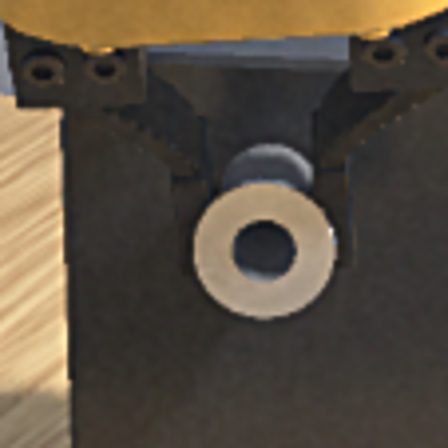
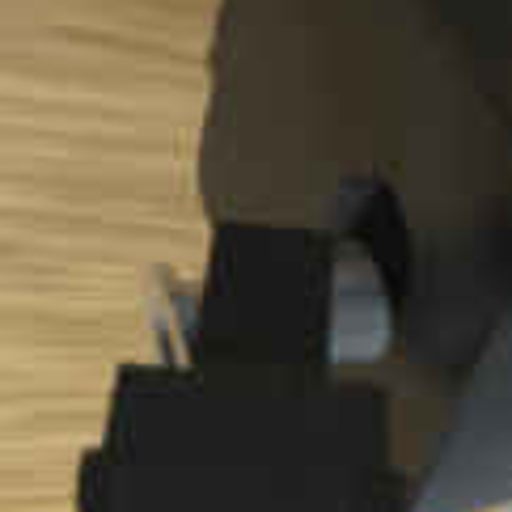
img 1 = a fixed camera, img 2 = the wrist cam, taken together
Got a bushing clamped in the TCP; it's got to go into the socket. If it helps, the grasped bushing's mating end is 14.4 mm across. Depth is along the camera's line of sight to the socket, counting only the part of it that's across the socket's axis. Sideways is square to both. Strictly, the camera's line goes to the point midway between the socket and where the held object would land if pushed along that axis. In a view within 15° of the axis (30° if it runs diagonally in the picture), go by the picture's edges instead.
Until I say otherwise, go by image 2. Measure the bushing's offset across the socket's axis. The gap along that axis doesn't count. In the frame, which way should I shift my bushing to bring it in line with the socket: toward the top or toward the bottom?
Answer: top
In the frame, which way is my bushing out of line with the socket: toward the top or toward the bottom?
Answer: bottom
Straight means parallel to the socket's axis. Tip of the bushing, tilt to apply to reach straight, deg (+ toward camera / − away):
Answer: -6°
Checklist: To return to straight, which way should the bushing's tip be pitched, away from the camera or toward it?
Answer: The tip should be pitched 6° away from the camera.
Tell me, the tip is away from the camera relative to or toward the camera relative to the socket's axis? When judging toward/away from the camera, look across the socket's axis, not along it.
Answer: toward
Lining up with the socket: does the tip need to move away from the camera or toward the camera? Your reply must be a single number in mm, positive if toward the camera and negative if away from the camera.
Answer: -3.0
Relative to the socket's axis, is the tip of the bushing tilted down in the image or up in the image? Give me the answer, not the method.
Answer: up
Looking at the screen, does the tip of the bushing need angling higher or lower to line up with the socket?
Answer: Lower
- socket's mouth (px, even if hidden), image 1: (264, 224)
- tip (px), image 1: (269, 192)
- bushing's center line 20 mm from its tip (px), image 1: (265, 240)
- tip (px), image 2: (361, 298)
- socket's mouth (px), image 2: (369, 249)
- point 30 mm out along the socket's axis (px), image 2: (134, 279)
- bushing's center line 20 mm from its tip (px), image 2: (201, 340)
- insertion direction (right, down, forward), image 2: [0.87, -0.14, 0.48]
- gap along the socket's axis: 3.6 mm
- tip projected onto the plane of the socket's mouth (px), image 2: (387, 295)
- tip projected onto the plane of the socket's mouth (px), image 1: (273, 184)
